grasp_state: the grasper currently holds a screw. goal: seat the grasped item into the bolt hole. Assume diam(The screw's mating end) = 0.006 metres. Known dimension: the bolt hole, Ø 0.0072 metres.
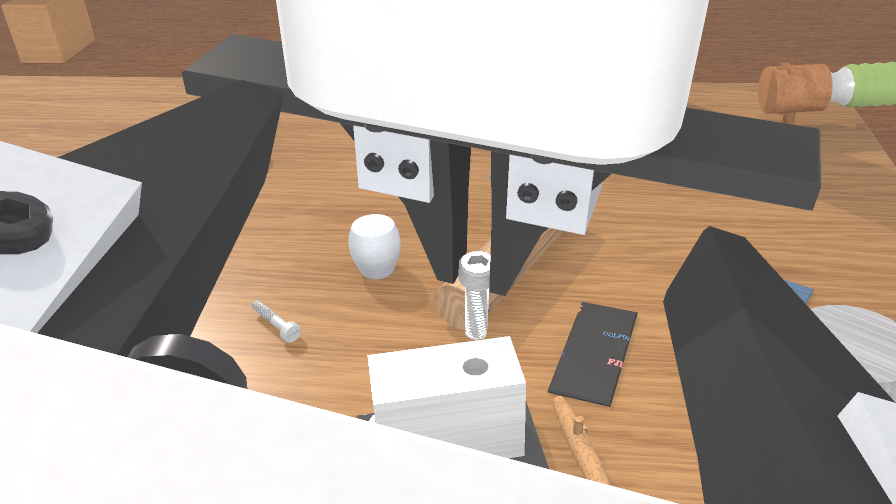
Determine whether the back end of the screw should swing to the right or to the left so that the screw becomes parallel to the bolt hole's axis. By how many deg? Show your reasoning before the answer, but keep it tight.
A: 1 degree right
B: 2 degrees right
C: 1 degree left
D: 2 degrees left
Tip at [475, 332]
20 mm back along its center line: [477, 274]
If it were straight, that would be at [474, 270]
The difference has a component of 3.1 px to the right
At about 4.07 px/mm, that's 3.1 / 4.07 = 0.8 mm
Its back end leans asin(0.8 / 20) = 2° that way, so its tip points to the left
Final answer: D

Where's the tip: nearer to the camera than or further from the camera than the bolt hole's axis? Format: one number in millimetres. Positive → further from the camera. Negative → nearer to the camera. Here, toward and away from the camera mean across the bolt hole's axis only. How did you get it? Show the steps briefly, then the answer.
Tip at [475, 332], bolt hole at [475, 366]
Gap along the axis ≈ 18.4 mm
Pushed straight in, it lands at [477, 384]
Its miss has a component of 17.3 px nearer to the camera
Scale that way ≈ 2.5 px/mm
Offset = 17.3 / 2.5 = 6.9 mm
Final answer: -6.9

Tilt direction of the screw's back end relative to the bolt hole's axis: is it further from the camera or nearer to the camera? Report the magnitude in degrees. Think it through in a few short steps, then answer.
Tip at [475, 332]
20 mm back along its center line: [477, 274]
If it were straight, that would be at [474, 270]
The difference has a component of 4.1 px nearer to the camera
At about 2.39 px/mm, that's 4.1 / 2.39 = 1.7 mm
Its back end leans asin(1.7 / 20) = 5° that way, so its tip points further from the camera
Final answer: Nearer, 5 degrees
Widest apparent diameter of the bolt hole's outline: 26 px
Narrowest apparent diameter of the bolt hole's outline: 18 px
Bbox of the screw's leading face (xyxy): [464, 324, 486, 340]
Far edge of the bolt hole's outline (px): [475, 358]
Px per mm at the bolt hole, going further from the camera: 2.4
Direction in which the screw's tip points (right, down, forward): [0.00, 0.77, 0.64]
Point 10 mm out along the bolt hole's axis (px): [474, 339]
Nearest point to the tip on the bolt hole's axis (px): [474, 315]
